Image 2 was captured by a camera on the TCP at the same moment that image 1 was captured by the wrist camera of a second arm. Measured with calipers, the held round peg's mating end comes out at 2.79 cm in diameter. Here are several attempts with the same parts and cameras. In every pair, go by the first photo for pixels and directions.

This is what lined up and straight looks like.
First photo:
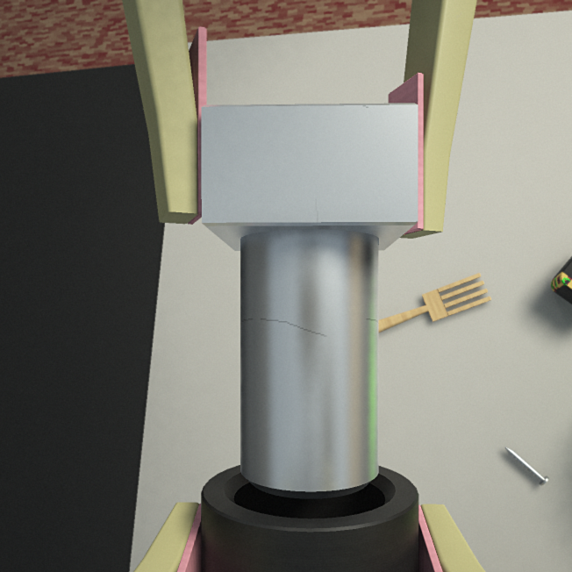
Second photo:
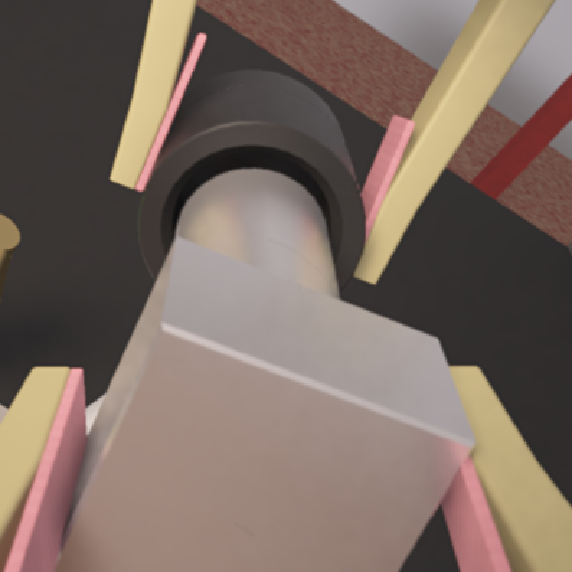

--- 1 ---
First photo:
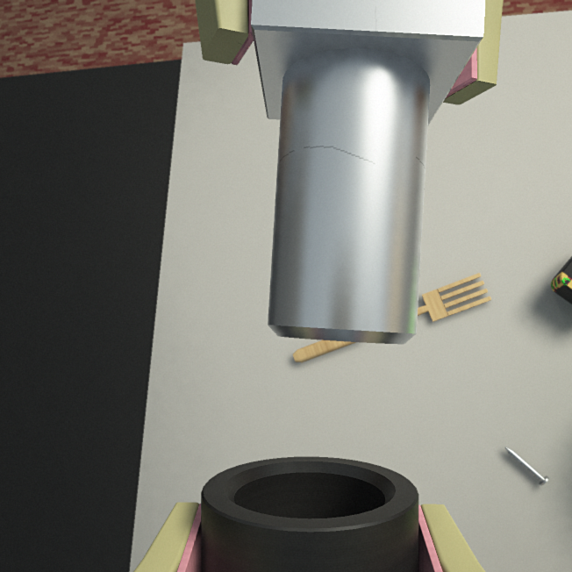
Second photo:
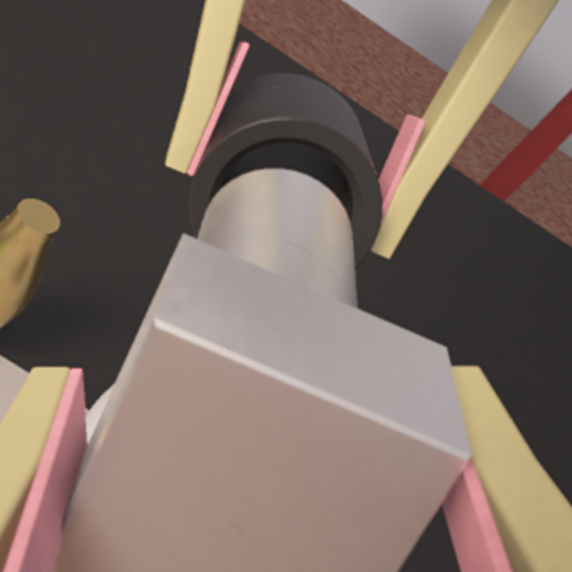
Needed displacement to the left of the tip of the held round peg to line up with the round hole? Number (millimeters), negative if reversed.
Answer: +6.1
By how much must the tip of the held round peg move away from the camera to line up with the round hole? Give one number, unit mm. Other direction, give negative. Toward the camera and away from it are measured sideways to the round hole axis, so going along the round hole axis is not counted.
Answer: +7.0
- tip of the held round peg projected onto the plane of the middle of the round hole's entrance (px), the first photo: (340, 497)

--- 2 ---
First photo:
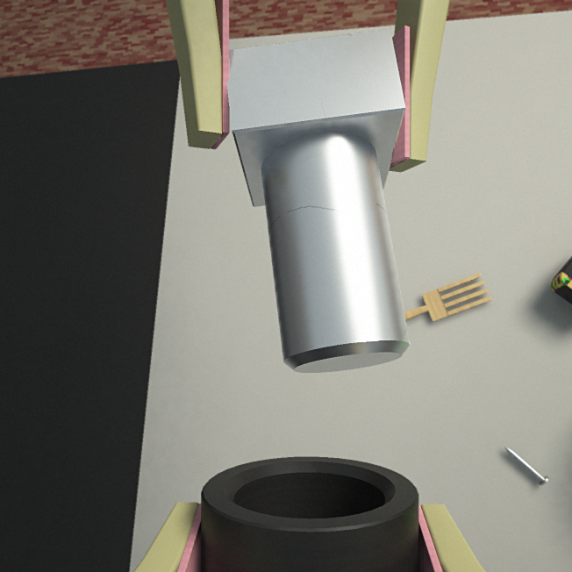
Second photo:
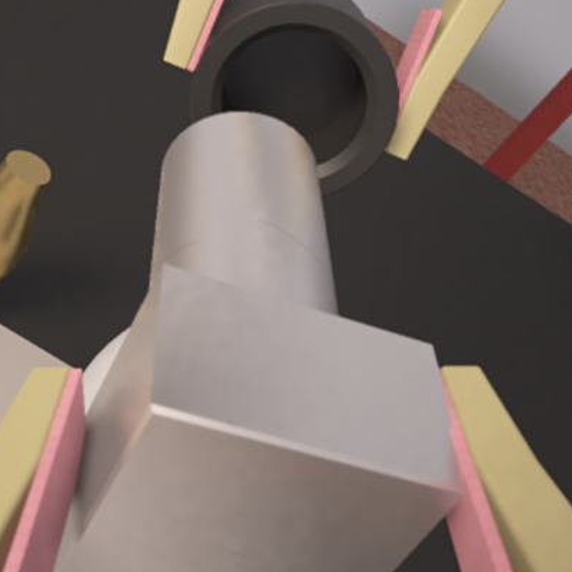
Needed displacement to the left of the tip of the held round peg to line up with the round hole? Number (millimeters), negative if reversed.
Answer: +8.0
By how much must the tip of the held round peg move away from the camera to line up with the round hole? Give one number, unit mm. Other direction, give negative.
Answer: -9.1
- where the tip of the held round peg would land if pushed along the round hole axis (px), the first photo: (347, 472)
